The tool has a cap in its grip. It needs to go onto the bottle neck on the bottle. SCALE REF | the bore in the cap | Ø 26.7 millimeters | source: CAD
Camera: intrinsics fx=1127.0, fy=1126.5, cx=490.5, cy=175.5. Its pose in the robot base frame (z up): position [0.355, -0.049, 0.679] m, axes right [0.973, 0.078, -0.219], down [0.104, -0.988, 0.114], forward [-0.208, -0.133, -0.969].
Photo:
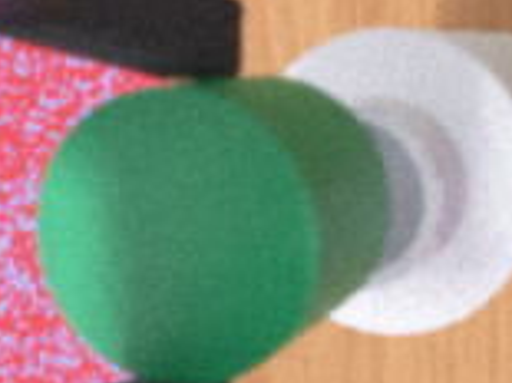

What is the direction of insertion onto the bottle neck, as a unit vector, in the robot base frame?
[0.00, 0.00, -1.00]

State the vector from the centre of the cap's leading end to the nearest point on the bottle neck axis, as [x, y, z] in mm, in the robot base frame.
[4.2, -1.2, 0.0]

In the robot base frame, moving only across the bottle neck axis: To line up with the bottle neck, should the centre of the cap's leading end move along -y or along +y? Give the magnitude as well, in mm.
-y, 1.2 mm

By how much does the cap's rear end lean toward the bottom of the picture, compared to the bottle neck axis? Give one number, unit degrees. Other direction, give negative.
1

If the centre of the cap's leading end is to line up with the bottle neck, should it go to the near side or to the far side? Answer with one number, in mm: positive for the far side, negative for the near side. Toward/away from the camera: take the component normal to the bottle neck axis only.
-3.4

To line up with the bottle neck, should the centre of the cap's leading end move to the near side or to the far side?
Near side
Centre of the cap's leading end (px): [270, 201]
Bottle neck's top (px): [347, 198]
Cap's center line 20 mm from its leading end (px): [191, 232]
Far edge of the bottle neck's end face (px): [265, 227]
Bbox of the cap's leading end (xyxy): [154, 75, 392, 325]
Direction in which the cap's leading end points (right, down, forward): [0.22, -0.13, 0.97]
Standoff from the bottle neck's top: 15.1 mm
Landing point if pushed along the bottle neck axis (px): [317, 186]
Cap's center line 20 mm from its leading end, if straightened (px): [190, 228]
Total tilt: 1°
